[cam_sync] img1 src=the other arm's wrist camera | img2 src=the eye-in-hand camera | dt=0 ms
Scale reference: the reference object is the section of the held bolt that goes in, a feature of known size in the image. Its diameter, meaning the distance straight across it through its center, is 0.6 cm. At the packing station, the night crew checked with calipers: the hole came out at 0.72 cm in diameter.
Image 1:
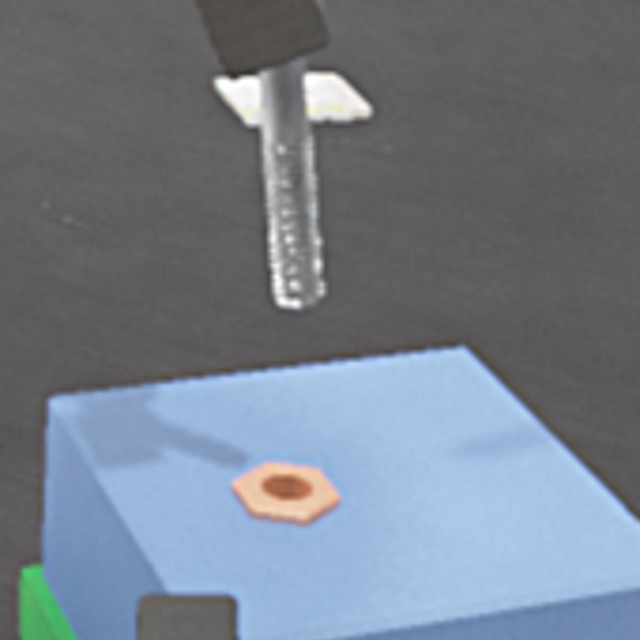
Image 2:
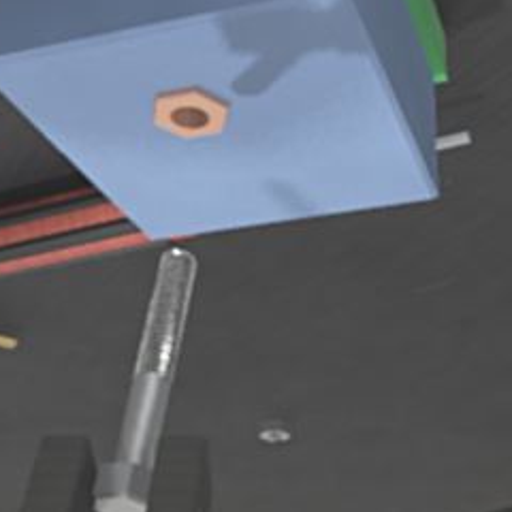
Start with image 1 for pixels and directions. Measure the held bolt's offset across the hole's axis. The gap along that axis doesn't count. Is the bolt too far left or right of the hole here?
left
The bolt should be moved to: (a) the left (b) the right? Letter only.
b
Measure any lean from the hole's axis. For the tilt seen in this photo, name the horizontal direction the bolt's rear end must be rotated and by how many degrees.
Right, 8°
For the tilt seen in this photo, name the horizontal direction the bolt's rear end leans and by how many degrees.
Left, 8°
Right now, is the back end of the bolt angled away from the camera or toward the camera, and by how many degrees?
Toward the camera, 7 degrees
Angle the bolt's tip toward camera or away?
toward
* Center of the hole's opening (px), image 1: [286, 487]
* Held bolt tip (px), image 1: [299, 295]
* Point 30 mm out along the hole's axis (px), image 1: [306, 287]
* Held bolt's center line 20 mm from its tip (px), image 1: [288, 159]
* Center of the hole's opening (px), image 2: [190, 117]
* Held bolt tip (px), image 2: [179, 259]
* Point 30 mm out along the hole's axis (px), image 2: [180, 268]
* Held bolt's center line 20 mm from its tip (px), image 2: [156, 362]
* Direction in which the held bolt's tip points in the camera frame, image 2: [0.10, -0.84, 0.53]
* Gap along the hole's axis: 28.7 mm
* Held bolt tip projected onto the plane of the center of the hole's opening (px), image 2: [189, 115]
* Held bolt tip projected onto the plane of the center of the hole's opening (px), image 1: [280, 487]
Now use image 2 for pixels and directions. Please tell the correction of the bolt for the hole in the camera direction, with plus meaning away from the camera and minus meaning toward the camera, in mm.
+0.8 mm
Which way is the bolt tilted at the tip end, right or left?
Right
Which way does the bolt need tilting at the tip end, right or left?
Left
